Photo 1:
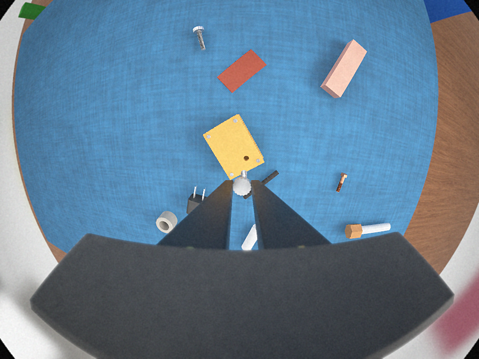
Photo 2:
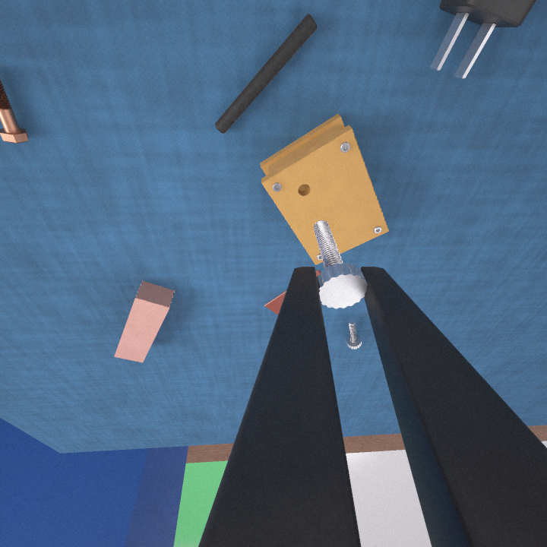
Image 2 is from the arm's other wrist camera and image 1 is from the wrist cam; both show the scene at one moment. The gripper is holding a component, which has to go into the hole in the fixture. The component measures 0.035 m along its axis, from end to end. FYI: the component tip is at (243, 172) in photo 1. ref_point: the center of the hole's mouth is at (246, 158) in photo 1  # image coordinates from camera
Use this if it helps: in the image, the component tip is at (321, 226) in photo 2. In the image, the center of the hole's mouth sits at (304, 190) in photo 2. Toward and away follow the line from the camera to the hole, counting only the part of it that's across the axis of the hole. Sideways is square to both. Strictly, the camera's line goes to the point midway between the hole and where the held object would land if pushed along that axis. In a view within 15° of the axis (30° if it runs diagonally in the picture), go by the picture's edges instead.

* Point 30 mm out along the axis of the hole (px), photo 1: (245, 165)
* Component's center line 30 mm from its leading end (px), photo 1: (242, 184)
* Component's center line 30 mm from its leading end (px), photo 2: (339, 281)
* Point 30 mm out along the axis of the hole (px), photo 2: (314, 222)
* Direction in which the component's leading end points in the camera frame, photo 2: [-0.05, -0.67, 0.74]
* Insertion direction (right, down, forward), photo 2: [-0.06, -0.67, 0.74]
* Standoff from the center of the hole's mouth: 39.7 mm
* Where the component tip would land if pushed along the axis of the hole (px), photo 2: (305, 181)
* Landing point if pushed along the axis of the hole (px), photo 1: (245, 161)
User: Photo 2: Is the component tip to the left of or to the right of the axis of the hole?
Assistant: Right
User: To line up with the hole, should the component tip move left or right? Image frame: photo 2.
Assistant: Left
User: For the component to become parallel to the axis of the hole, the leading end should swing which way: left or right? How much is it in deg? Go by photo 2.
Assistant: Left, 0.4°
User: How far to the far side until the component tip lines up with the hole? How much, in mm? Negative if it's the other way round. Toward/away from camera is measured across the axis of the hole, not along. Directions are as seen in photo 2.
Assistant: +3.8
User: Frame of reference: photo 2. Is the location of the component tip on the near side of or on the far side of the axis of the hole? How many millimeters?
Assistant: Near side, 3.8 mm
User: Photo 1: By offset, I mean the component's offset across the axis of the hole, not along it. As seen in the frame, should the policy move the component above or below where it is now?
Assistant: Above
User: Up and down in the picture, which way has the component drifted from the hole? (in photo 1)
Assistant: Down
